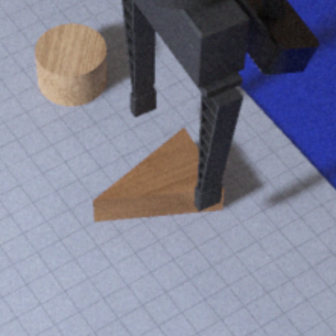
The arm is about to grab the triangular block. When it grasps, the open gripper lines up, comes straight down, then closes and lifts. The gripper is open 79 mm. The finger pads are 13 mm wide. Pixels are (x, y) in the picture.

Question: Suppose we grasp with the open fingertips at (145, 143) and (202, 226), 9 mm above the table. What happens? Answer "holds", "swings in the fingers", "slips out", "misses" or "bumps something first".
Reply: holds
